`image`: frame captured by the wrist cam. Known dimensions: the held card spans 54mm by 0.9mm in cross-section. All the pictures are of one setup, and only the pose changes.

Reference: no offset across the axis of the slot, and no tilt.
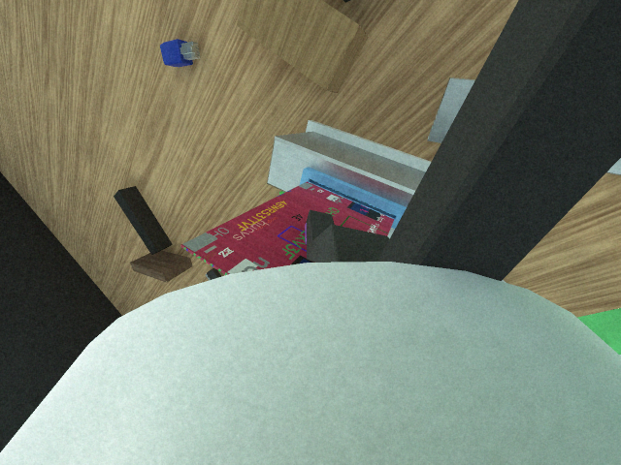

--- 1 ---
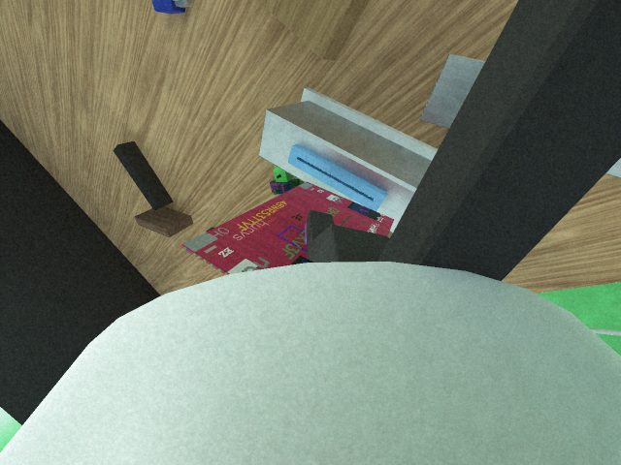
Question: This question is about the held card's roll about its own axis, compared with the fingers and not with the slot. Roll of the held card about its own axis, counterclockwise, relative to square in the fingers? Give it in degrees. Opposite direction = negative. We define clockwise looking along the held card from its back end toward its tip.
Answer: 0
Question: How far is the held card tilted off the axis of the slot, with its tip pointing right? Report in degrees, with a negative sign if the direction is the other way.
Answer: -2
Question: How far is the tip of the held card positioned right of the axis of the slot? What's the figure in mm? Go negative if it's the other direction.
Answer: 14.7
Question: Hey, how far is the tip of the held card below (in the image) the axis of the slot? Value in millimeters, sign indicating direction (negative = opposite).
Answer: 5.6
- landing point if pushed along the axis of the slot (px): (355, 191)

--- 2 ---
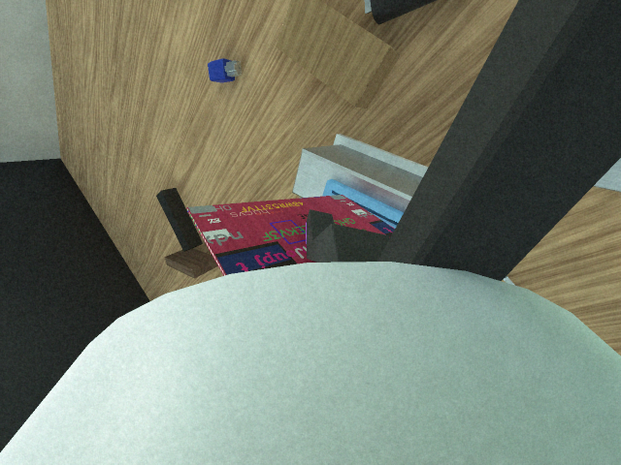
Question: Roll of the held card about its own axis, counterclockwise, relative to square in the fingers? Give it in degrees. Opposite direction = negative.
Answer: 2
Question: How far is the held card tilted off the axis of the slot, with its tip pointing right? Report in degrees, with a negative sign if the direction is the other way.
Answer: 18
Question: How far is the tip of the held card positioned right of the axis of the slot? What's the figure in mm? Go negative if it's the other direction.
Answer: 8.1
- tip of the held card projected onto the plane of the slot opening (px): (384, 211)

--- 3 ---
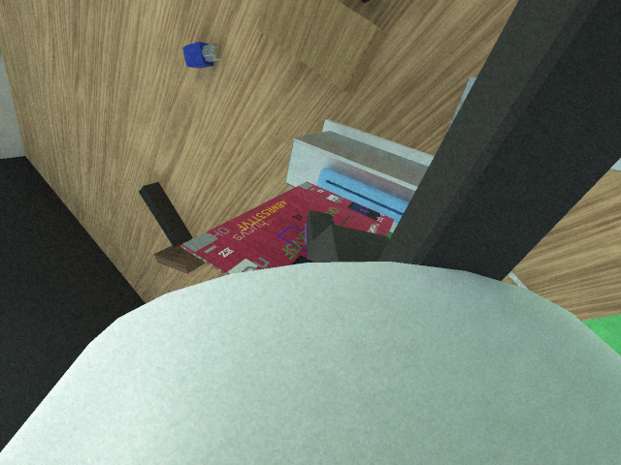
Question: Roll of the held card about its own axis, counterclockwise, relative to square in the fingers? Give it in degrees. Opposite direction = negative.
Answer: 0
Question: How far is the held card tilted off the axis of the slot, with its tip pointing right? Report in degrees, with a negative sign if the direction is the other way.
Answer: -3
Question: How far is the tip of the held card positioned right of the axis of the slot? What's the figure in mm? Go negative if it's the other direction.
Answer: -6.5
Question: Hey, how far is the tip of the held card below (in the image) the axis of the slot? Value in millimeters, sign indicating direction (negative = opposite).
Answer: -2.1
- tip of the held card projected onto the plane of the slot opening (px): (355, 193)

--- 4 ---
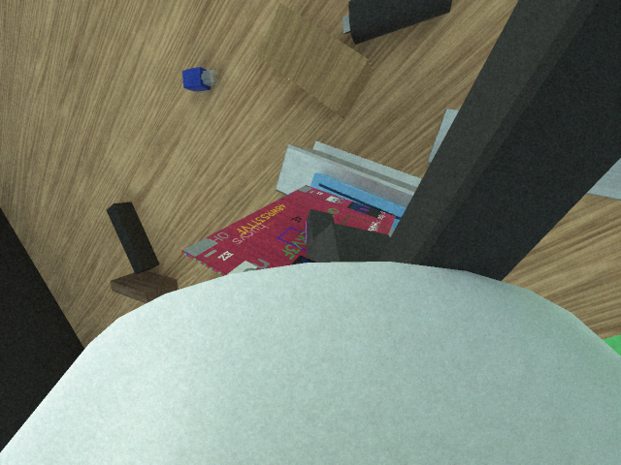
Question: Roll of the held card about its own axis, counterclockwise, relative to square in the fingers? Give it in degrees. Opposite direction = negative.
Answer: 4
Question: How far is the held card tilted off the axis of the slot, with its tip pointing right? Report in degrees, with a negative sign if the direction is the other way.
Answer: 2
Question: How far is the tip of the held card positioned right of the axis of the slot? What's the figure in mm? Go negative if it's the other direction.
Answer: -4.9
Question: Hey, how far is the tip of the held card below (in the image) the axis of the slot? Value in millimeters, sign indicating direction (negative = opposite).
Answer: -1.6
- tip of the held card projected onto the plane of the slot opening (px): (351, 198)
